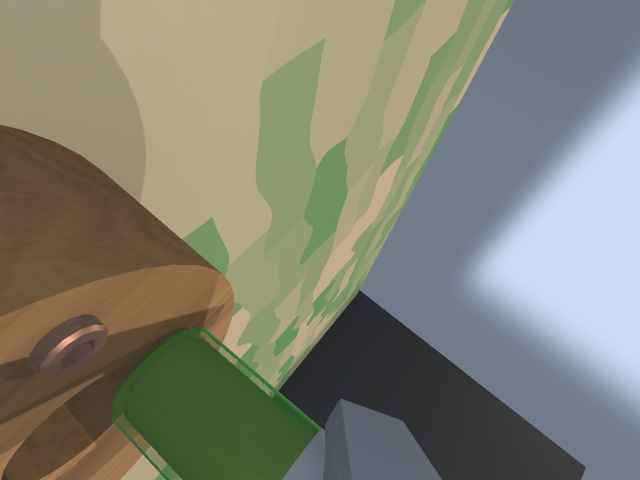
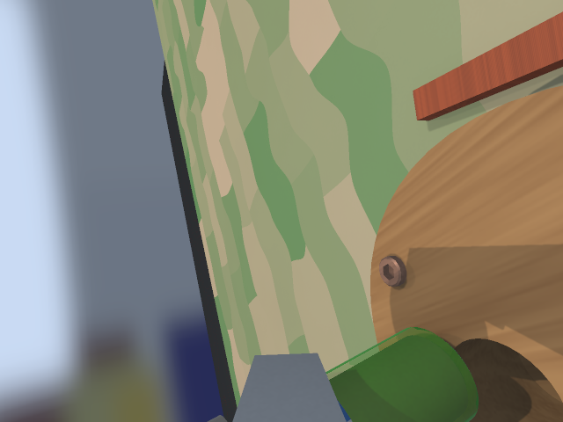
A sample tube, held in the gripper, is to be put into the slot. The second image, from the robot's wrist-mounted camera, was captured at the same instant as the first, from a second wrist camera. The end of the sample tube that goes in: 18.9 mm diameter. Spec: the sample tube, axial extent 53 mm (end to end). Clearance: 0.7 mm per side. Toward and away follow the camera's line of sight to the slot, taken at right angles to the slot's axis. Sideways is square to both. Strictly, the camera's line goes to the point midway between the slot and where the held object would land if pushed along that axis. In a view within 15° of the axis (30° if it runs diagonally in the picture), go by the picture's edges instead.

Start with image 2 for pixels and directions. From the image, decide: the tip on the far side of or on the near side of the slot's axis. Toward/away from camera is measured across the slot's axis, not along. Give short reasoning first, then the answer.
Image 2: tip at [434, 370], slot at [500, 399]
Image 1: tip at [162, 371], slot at [84, 421]
Let g be the gap along the axis, d the offset away from image 2's camera, and s the offset downward in image 2
s ≈ -8.3 mm
In image 2 it looks 6.8 mm out along the axis: 0.68 g + 0.73 d + 0.06 s = 6.8
In image 1 it looks 2.0 mm out along the axis: 0.94 g - 0.17 d - 0.28 s = 2.0
Solving: g = 1.3 mm, d = 8.8 mm
Answer: far side

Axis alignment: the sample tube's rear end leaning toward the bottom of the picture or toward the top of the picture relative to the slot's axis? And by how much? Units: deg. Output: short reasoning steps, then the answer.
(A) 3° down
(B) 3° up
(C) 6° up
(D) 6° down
Tip at [434, 370]
10 mm back along its center line: [400, 393]
If it were straight, that would be at [398, 387]
The difference has a component of 6.8 px toward the bottom of the picture
At about 6.26 px/mm, that's 6.8 / 6.26 = 1.1 mm
Its rear end leans asin(1.1 / 10) = 6° that way, so its tip points toward the top of the picture
Answer: D
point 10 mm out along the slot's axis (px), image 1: [131, 473]
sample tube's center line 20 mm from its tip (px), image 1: [250, 456]
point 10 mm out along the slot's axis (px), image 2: [462, 421]
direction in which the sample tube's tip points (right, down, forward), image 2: [0.86, -0.21, 0.47]
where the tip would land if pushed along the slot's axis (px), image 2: [438, 369]
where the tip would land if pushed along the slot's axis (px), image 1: [157, 366]
